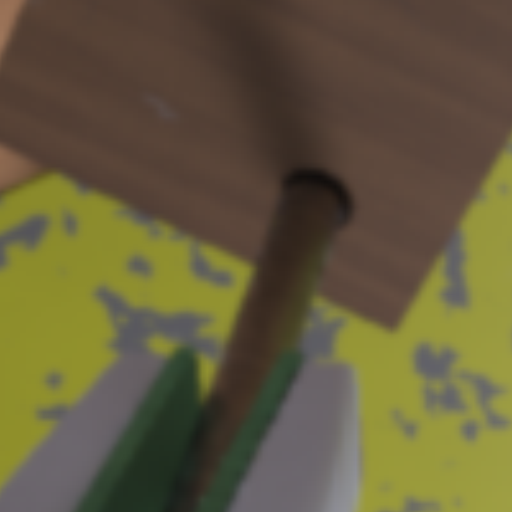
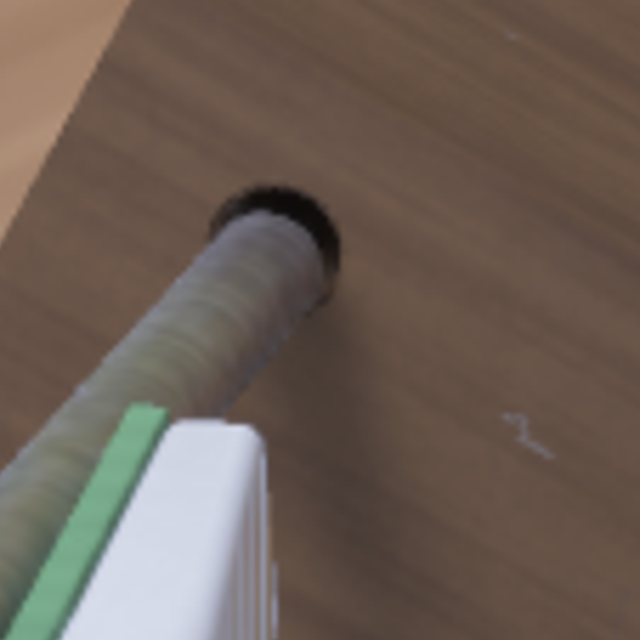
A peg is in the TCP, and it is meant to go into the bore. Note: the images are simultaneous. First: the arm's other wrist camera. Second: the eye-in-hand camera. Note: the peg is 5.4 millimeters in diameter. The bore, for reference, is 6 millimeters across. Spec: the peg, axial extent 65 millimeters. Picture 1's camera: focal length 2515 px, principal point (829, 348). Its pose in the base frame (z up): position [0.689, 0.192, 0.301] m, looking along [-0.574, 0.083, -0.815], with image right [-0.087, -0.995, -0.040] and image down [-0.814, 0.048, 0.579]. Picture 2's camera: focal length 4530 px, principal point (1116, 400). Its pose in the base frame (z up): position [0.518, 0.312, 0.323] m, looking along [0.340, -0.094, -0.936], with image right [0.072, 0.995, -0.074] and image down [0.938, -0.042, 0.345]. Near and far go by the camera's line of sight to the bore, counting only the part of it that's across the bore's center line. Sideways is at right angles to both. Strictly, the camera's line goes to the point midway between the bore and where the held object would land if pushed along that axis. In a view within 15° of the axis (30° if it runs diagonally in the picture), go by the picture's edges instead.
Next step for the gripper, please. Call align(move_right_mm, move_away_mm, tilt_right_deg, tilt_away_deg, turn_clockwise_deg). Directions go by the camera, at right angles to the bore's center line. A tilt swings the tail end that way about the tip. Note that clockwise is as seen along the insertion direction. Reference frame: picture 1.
align(0.1, 0.2, -1, 0, 0)

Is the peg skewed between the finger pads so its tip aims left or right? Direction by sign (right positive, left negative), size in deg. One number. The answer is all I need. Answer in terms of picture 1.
-2
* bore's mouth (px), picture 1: (314, 201)
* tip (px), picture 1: (309, 210)
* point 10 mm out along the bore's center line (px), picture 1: (289, 267)
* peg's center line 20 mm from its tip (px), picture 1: (261, 349)
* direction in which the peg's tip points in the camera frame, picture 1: [0.02, -0.58, 0.81]
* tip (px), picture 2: (267, 268)
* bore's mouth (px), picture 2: (276, 251)
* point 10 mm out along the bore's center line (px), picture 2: (222, 320)
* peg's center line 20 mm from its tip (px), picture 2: (140, 416)
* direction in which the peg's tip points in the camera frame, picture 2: [0.10, -0.34, 0.93]
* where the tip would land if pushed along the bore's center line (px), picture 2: (277, 256)
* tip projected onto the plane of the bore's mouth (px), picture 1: (314, 198)
